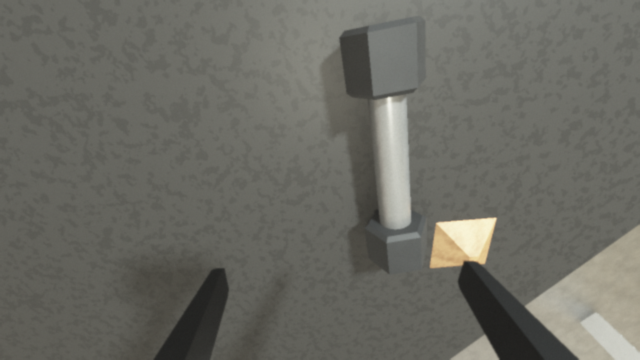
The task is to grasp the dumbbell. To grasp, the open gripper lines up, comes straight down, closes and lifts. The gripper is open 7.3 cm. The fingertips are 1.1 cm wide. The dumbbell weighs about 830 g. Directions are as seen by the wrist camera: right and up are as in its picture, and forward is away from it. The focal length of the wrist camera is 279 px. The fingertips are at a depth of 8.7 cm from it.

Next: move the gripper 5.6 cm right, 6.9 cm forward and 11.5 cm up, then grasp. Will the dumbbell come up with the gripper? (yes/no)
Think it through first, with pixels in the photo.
Open fingertips: [370, 26] and [499, 26]
Their height above the table: 2.8 cm
Way in: a finger hits the dumbbell at [370, 35].
Answer: no

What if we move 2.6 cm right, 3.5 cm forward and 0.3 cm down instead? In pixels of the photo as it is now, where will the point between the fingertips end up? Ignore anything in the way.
[397, 254]

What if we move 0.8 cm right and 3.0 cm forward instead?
[358, 250]

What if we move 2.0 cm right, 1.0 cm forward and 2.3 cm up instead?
[400, 200]

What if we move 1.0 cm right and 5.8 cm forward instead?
[353, 236]
